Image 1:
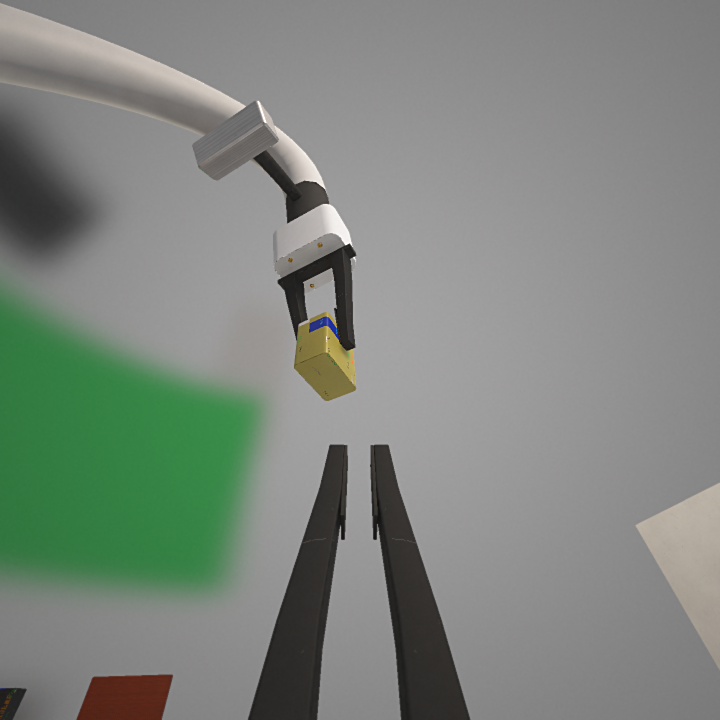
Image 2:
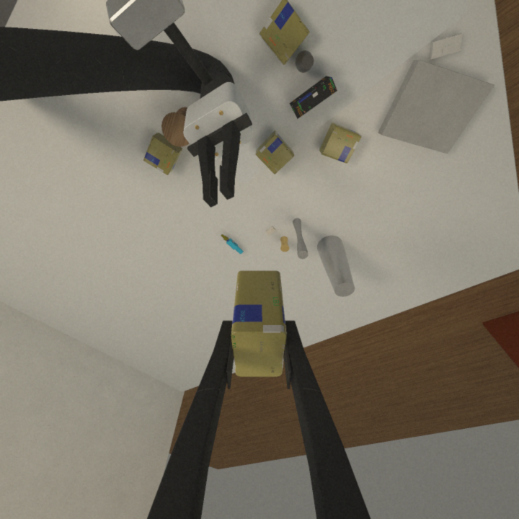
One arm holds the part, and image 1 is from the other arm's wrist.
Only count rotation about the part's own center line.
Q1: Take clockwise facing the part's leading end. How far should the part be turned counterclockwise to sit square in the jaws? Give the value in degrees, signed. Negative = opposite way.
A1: 0

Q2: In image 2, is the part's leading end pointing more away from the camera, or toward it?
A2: away

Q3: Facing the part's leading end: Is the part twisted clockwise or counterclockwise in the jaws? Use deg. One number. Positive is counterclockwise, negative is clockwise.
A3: 0
